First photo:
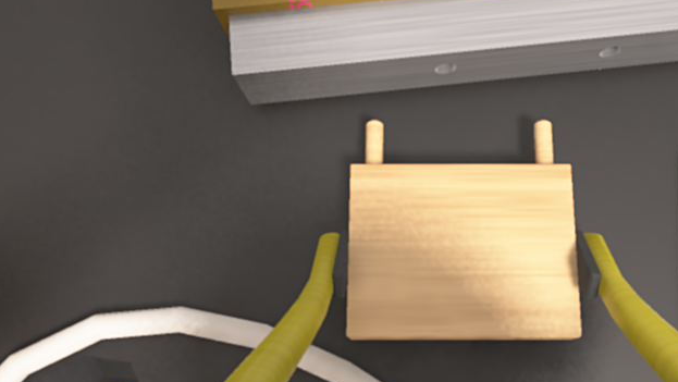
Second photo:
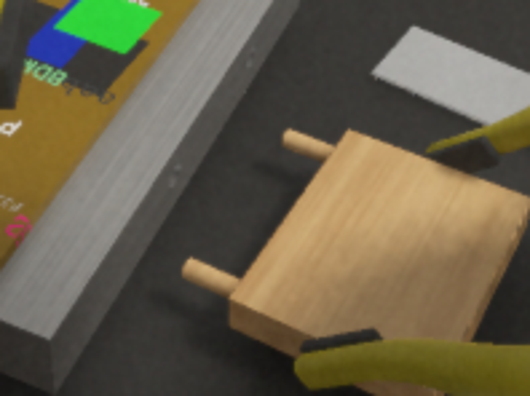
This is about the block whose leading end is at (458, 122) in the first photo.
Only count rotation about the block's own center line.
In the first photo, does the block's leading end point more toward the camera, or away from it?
away

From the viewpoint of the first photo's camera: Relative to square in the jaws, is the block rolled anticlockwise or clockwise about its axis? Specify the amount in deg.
0.0°
